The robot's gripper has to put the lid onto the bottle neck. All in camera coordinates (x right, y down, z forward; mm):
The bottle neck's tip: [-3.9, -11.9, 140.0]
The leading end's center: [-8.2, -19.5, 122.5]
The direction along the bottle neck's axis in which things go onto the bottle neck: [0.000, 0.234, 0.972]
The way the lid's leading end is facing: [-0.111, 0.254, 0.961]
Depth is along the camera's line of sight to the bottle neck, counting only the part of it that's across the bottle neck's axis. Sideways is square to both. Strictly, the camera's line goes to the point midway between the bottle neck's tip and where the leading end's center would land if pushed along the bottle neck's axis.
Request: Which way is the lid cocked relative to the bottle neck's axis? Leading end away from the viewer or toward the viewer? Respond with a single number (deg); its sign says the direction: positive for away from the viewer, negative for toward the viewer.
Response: 0
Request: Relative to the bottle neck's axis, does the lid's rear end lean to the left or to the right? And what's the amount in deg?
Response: 6° right
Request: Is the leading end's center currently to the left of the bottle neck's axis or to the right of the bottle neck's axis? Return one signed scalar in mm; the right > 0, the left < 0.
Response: -3.8
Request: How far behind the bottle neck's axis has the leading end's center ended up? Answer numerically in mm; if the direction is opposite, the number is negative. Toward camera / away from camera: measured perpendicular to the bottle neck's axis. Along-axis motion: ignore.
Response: +3.7
